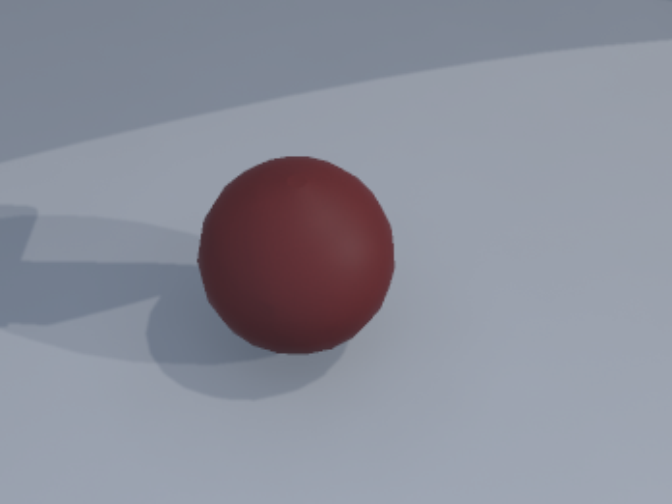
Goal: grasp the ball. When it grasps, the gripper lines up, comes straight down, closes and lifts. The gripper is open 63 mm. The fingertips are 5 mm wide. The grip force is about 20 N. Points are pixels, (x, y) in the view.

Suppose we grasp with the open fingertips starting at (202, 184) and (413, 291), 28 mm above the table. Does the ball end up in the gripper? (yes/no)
yes
